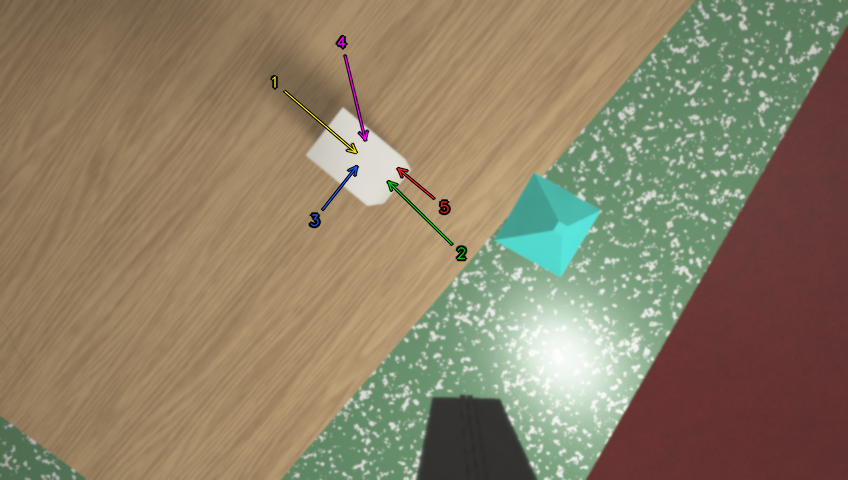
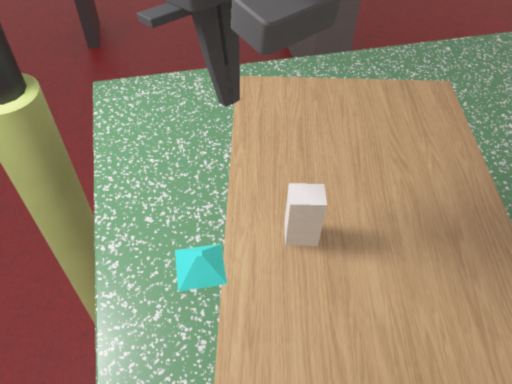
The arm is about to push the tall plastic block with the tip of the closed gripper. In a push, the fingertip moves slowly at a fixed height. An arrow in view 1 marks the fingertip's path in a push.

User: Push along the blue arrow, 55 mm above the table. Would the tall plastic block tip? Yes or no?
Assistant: Yes
